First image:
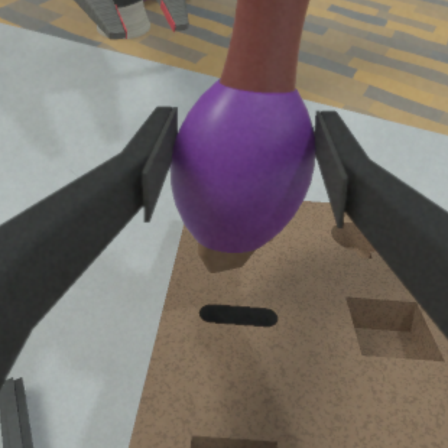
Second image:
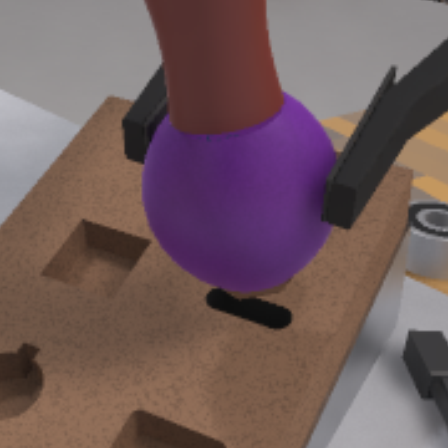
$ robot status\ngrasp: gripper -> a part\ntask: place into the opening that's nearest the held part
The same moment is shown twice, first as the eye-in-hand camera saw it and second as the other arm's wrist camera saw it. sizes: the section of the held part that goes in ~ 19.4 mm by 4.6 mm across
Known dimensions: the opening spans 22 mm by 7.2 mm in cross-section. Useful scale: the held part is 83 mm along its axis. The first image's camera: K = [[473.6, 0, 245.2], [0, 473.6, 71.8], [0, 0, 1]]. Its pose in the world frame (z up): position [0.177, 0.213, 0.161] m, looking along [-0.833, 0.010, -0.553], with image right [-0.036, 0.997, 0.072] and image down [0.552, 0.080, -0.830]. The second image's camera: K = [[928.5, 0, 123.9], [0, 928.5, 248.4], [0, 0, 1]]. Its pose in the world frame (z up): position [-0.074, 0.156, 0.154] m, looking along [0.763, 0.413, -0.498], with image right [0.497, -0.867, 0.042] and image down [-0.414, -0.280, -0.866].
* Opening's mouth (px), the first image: (238, 315)
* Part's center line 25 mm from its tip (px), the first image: (240, 185)

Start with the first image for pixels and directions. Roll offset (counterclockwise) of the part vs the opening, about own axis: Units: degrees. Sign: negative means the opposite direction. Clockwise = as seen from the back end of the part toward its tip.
31
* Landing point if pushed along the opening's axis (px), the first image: (222, 304)
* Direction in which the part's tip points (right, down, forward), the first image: [-0.17, 0.96, 0.21]
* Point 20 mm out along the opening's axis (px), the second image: (245, 251)

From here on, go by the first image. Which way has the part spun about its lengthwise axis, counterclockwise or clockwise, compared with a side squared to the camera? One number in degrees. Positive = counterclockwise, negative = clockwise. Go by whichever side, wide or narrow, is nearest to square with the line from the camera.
35
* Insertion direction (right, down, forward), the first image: [-0.08, 0.97, 0.24]

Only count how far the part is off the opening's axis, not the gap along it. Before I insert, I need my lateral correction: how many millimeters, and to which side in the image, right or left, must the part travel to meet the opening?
4.8 mm, right

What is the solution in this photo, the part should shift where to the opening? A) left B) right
B
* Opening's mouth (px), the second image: (248, 307)
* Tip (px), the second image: (259, 292)

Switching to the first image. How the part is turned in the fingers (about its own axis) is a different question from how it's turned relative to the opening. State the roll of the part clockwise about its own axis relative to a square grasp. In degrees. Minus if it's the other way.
-31
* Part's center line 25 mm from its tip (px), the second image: (245, 214)
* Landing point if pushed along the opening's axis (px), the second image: (260, 325)

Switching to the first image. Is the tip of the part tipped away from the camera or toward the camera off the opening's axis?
Toward

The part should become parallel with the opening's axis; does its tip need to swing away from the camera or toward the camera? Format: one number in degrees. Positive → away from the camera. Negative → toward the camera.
2

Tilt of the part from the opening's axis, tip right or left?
Left

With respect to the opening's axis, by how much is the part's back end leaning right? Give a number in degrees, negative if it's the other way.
5
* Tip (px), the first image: (225, 267)

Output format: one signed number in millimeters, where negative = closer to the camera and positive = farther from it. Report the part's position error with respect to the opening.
3.6

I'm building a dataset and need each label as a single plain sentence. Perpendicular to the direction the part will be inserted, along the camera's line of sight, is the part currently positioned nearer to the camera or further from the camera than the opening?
It is positioned further from the camera.
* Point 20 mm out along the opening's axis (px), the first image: (244, 251)

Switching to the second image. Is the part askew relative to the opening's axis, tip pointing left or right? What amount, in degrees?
5° right

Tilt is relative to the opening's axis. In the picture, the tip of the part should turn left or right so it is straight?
left
